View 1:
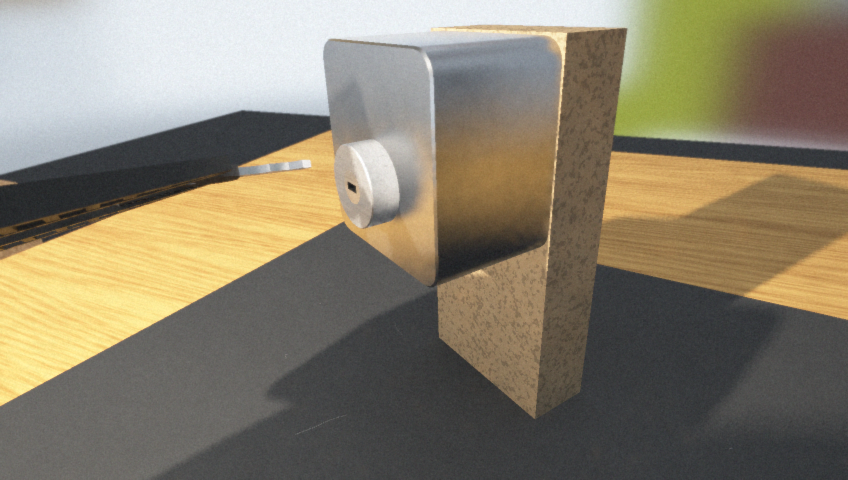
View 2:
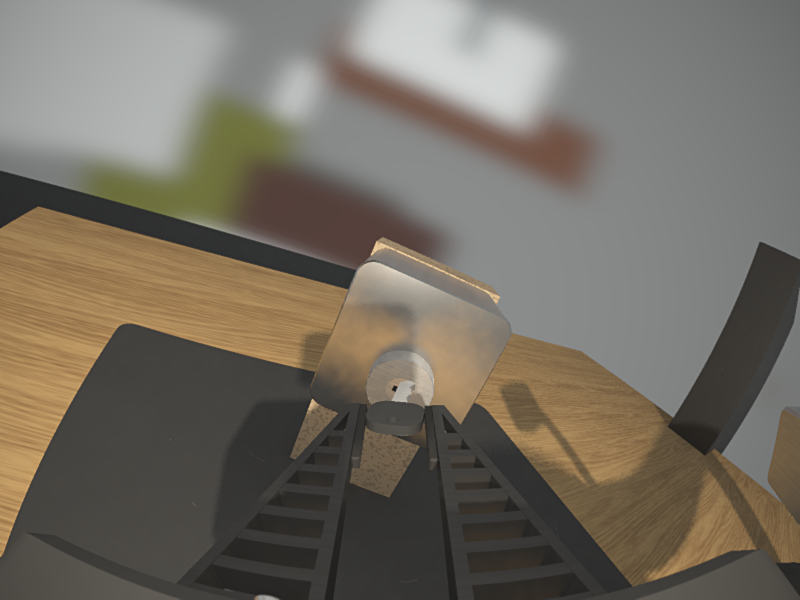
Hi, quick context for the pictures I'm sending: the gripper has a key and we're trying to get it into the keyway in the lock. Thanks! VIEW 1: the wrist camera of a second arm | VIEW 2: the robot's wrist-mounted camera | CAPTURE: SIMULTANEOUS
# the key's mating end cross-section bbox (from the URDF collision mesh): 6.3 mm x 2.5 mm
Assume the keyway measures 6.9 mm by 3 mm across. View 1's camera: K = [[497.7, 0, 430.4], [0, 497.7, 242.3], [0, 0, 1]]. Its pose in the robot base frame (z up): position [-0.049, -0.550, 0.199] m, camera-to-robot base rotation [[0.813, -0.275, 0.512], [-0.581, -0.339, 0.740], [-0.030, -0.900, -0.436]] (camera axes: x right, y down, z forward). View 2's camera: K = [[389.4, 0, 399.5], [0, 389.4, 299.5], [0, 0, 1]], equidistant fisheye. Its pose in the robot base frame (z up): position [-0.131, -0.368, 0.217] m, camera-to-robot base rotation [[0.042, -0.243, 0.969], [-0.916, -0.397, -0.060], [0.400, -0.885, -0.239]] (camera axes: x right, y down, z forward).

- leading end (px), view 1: x=310, y=163
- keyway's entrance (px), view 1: x=352, y=187
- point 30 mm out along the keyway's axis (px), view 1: x=269, y=206
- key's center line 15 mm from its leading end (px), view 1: x=263, y=169
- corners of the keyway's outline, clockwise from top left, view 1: x=347, y=181, x=355, y=185, x=356, y=193, x=348, y=188
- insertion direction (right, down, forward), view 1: [0.83, -0.27, 0.49]
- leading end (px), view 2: x=408, y=383
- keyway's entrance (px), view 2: x=399, y=390
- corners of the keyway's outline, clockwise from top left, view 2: x=393, y=384, x=408, y=390, x=405, y=396, x=391, y=390
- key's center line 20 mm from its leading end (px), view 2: x=401, y=403
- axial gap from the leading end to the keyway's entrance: 0.0142 m
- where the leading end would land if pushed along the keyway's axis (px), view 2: x=410, y=369
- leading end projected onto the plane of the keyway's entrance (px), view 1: x=348, y=156
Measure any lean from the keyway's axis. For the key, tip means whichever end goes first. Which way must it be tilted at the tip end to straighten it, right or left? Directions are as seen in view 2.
left
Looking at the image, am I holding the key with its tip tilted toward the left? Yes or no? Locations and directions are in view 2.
No
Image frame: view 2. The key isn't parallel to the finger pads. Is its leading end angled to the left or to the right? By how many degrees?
9° right
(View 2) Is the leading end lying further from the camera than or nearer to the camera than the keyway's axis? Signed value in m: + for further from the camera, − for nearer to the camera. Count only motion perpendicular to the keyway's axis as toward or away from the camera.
-0.0109
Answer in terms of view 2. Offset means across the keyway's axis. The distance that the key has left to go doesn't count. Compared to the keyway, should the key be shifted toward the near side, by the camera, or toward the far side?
Toward the far side, 10.9 mm.
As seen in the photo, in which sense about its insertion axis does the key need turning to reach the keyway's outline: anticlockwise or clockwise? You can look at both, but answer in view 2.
clockwise
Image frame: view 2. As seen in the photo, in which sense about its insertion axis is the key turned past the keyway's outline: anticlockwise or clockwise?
anticlockwise
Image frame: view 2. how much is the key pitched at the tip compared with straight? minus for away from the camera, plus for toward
-4°
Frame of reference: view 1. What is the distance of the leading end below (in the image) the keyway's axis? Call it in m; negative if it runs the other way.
-0.0109
